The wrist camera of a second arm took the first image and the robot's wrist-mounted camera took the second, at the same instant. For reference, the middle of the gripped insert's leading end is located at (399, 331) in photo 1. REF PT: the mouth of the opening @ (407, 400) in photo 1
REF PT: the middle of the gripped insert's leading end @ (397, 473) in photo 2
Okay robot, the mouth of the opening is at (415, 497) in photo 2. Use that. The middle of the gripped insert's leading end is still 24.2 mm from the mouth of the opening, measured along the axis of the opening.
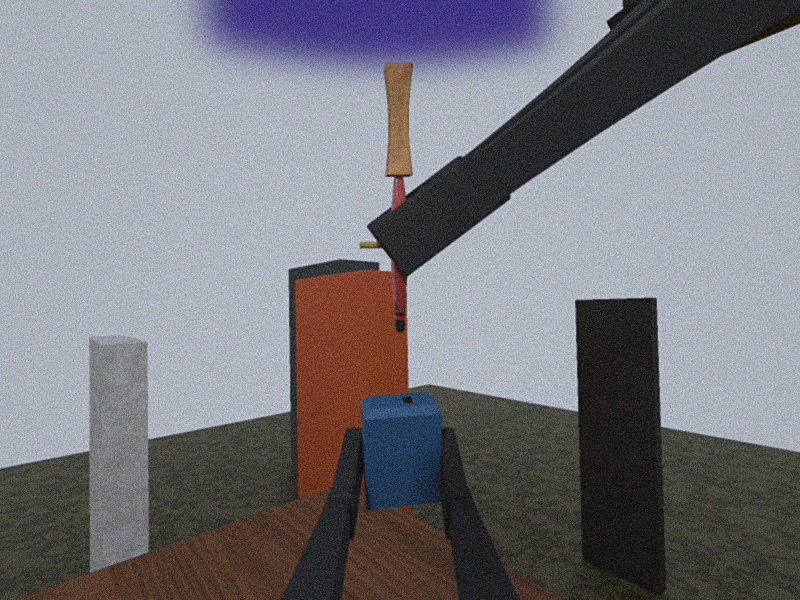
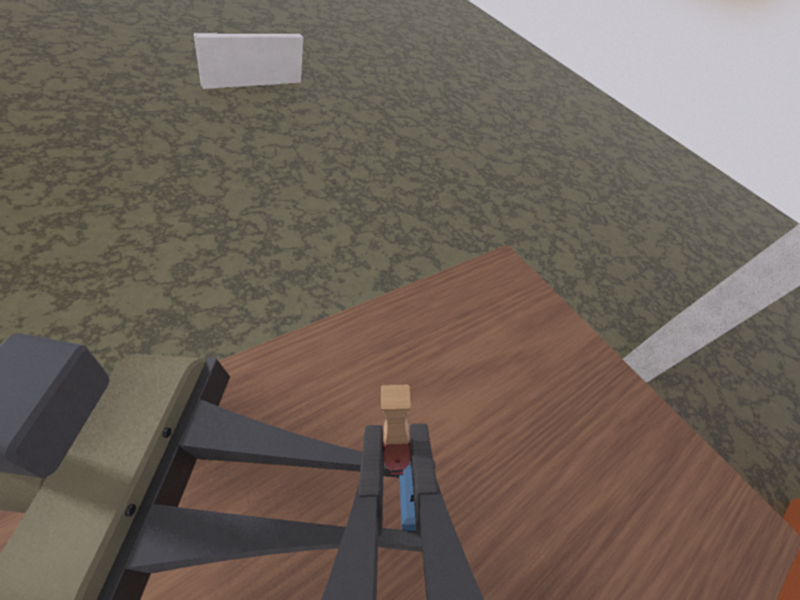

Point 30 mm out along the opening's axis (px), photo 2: (418, 477)
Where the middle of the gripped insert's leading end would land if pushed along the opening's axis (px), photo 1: (399, 412)
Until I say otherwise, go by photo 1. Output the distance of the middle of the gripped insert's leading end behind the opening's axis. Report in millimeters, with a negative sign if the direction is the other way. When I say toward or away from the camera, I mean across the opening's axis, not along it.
-7.6
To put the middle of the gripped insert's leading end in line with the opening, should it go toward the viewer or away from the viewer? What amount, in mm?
7.6 mm away
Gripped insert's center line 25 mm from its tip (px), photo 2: (396, 450)
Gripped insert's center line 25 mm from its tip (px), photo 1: (398, 238)
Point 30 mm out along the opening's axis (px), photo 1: (407, 303)
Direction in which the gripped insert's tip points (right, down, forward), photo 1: [0.00, 0.98, 0.22]
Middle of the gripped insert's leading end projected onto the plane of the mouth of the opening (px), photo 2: (398, 490)
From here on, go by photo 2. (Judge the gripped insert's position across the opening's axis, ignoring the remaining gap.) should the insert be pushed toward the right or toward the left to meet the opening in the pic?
toward the right
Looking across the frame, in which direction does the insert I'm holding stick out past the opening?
To the left.
